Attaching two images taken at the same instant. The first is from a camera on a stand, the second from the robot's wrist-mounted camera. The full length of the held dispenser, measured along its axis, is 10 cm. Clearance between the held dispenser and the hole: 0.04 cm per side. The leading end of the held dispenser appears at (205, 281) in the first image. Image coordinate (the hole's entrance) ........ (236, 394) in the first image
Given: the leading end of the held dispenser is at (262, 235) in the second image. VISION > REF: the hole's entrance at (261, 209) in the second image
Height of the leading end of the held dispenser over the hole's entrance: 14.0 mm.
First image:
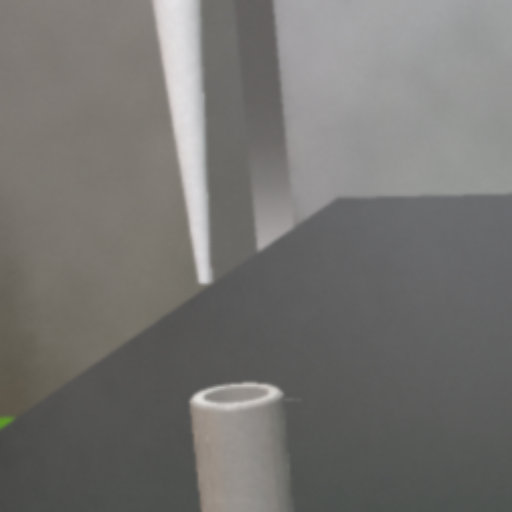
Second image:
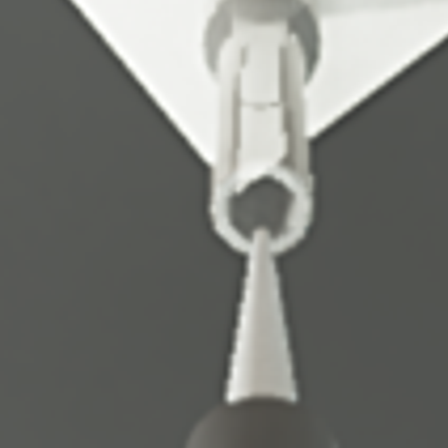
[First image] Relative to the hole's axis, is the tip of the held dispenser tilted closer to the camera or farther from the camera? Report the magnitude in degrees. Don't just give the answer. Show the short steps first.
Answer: Tip at (205, 281)
20 mm back along its center line: (188, 115)
If it were straight, that would be at (188, 115)
The difference has a component of 0.0 px farther from the camera
At about 1.18 px/mm, that's 0.0 / 1.18 = 0.0 mm
Its rear end leans asin(0.0 / 20) = 0° that way
Final answer: 0 degrees
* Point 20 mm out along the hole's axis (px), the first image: (220, 232)
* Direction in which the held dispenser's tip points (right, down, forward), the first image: [0.06, 0.94, 0.32]
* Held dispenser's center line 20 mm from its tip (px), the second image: (262, 314)
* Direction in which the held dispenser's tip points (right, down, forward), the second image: [0.00, -0.52, 0.85]
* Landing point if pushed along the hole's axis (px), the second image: (262, 187)
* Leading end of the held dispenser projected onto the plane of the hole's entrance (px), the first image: (216, 394)
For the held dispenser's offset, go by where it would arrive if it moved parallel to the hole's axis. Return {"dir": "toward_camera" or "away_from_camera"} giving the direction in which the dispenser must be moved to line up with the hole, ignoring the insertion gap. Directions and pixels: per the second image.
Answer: {"dir": "away_from_camera"}
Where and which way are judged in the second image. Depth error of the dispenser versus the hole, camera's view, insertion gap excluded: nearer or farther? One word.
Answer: nearer
